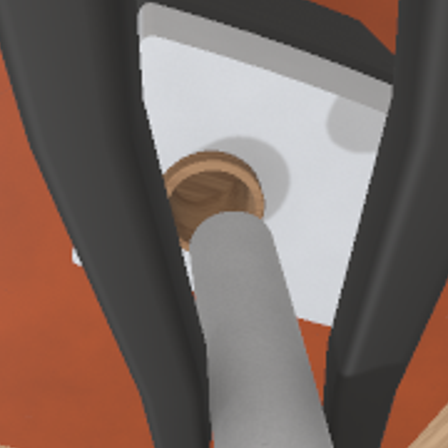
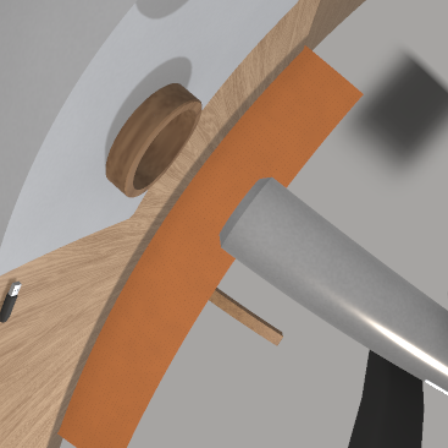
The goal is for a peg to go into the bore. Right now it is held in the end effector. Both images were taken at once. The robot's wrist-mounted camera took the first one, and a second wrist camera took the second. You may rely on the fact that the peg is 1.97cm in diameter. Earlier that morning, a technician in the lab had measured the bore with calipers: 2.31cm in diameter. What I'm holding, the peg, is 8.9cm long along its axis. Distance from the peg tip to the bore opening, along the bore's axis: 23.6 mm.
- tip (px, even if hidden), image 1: (230, 243)
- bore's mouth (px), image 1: (211, 209)
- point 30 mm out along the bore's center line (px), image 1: (221, 269)
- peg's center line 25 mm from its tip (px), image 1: (243, 302)
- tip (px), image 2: (239, 206)
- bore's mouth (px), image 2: (165, 149)
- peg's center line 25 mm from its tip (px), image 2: (325, 271)
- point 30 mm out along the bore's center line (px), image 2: (259, 226)
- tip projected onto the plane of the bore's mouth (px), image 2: (163, 144)
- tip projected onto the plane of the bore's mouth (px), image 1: (221, 199)
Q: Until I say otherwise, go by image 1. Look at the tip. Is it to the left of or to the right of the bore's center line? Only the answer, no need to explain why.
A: right
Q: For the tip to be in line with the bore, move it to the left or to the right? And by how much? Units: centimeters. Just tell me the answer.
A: 0.32 cm left
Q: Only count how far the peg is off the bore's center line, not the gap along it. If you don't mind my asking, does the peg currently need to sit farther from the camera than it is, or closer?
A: farther
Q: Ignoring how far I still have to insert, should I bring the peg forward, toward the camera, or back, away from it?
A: I should bring it back.
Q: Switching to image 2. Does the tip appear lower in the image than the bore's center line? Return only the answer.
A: no
